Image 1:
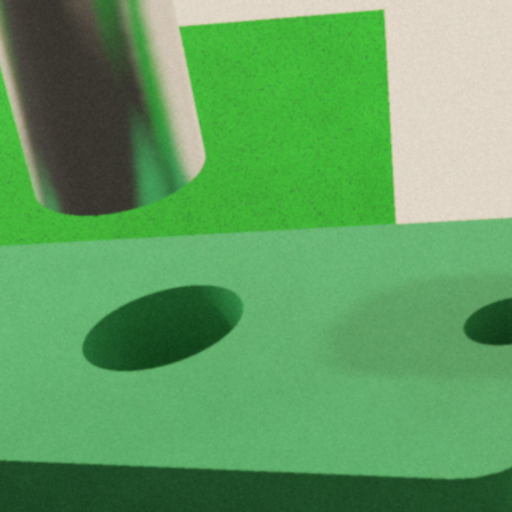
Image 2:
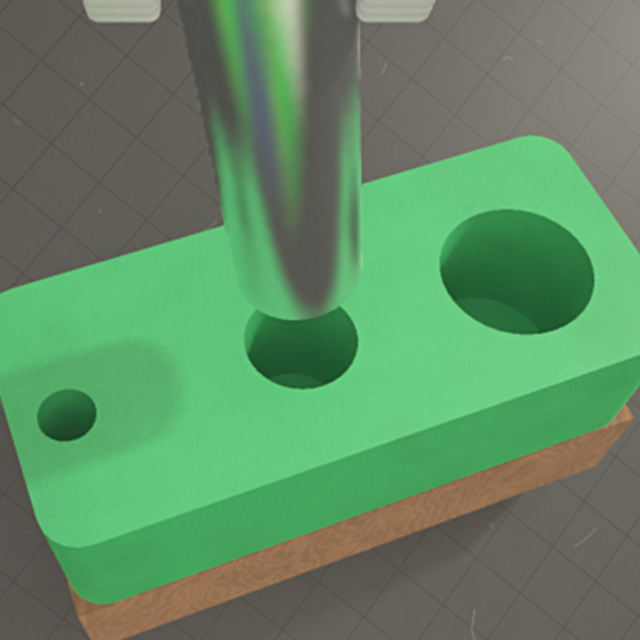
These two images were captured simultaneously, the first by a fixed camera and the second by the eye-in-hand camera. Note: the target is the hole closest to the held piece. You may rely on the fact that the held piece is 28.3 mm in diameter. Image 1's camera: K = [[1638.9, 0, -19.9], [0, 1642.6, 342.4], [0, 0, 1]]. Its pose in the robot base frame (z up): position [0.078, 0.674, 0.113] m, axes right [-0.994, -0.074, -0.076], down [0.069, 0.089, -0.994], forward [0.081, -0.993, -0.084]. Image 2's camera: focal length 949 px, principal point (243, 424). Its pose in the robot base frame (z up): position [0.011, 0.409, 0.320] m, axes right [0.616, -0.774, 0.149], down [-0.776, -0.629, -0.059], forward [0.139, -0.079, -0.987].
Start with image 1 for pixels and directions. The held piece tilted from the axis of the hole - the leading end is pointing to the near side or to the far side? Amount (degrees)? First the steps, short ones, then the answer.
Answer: If it were straight, the held piece would be seen about 70° from end-on
It's seen about 64° from end-on
Its tail end leans 70 - 64 = 6° to the near side, so its leading end points to the far side
Answer: Far side, 6°
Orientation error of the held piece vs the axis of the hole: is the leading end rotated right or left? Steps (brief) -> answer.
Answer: Leading end at (118, 172)
20 mm back along its center line: (91, 59)
If it were straight, that would be at (82, 58)
The difference has a component of 8.8 px right
At about 6.42 px/mm, that's 8.8 / 6.42 = 1.4 mm
Its tail end leans asin(1.4 / 20) = 4° that way, so its leading end points left
Answer: Left
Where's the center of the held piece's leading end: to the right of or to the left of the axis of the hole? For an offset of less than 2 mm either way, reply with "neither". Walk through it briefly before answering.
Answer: Leading end at (118, 172), hole at (162, 326)
Gap along the axis ≈ 29.9 mm
Pushed straight in, it lands at (169, 329)
Its miss has a component of 6.3 px right
Scale that way ≈ 5.9 px/mm
Offset = 6.3 / 5.9 = 1.1 mm
Answer: neither
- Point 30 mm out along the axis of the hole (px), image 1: (111, 169)
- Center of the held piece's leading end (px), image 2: (298, 266)
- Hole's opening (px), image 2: (300, 339)
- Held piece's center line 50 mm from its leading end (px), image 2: (279, 94)
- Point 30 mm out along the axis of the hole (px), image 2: (308, 266)
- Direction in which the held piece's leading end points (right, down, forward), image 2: [0.12, 0.45, 0.88]
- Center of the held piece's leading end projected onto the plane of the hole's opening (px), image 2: (292, 338)
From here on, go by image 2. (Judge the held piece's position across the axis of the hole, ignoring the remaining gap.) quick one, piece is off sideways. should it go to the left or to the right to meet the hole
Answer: to the right
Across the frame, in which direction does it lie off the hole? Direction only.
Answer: left
